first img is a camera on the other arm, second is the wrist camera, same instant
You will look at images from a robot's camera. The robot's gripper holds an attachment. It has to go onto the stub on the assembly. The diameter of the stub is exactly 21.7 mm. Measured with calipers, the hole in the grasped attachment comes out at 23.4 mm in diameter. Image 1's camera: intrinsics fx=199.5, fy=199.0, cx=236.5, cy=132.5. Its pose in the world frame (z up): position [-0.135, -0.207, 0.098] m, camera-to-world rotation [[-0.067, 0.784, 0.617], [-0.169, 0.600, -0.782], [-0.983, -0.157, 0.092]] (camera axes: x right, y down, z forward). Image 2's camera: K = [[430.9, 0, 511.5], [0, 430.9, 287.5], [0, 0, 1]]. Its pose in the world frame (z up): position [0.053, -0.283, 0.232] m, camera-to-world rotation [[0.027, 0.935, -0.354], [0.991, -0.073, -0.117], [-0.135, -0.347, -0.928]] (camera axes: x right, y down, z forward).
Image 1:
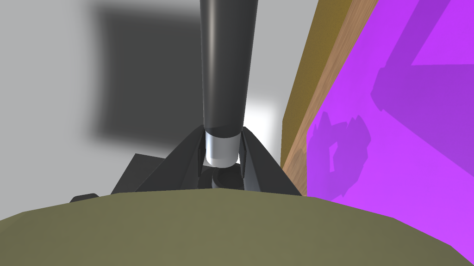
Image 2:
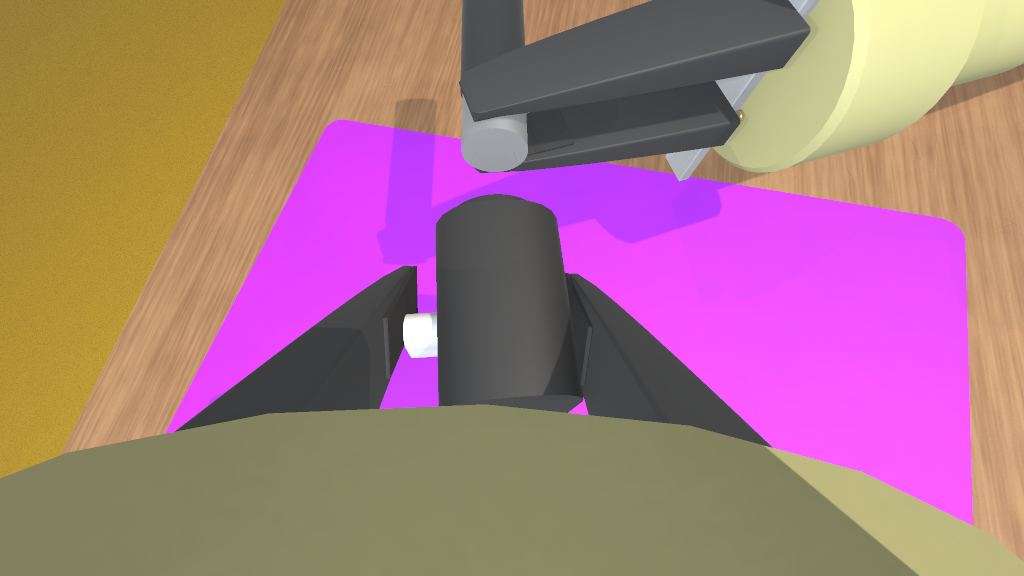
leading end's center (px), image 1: [232, 175]
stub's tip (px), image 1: [222, 155]
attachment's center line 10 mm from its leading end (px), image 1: [231, 184]
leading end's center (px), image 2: [493, 221]
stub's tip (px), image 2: [494, 151]
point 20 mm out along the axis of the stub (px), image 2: [495, 204]
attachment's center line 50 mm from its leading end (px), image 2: [506, 373]
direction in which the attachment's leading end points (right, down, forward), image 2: [-0.09, -0.91, 0.40]
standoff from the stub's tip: 21 mm
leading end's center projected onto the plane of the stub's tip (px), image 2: [493, 167]
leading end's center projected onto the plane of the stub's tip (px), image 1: [234, 155]
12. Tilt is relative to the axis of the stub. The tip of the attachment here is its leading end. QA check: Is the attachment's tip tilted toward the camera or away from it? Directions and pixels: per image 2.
The tip is tilted 2.2° away from the camera.
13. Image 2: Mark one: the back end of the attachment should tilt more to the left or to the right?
left
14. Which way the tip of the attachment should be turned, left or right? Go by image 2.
It should be turned to the right.
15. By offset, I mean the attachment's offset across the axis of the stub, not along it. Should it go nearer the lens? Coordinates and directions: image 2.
Yes
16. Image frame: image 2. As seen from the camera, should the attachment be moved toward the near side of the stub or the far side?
near
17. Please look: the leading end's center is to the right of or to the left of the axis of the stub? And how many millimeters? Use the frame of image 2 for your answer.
left, 1 mm
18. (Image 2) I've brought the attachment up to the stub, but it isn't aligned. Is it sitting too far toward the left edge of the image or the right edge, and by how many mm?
The left edge, 1 mm
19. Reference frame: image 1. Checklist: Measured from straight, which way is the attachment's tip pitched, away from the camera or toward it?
The tip is pitched 3.4° away from the camera.
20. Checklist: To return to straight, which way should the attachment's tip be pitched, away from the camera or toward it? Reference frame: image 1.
The tip should be pitched 3.4° toward the camera.
